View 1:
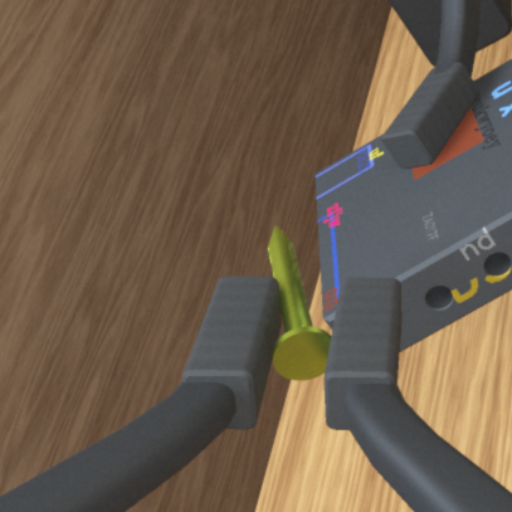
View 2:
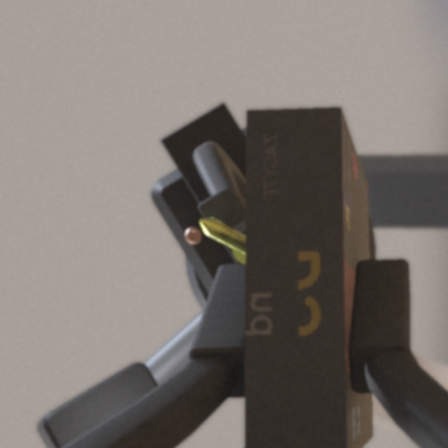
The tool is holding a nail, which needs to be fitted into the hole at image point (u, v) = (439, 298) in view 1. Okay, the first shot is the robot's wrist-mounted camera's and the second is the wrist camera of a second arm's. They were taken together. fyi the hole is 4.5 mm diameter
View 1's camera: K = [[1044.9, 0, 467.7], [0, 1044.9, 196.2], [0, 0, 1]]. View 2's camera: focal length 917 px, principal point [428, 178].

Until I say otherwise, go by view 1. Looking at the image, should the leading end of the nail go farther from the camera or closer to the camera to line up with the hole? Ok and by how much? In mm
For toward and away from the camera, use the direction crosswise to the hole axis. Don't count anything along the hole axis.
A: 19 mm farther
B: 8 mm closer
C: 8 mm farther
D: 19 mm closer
A
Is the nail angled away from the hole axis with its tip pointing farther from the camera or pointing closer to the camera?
closer
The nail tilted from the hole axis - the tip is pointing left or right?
left
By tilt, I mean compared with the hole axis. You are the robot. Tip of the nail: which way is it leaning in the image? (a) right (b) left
b
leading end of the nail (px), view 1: [276, 226]
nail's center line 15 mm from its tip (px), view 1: [289, 286]
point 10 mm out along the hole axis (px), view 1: [447, 332]
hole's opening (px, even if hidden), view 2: [338, 278]
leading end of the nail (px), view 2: [200, 220]
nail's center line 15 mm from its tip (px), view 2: [227, 235]
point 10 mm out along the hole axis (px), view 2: [343, 283]
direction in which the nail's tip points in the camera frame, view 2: [-0.15, -0.26, -0.95]
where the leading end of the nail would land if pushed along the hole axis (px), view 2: [195, 216]
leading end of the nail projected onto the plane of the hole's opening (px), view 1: [276, 212]
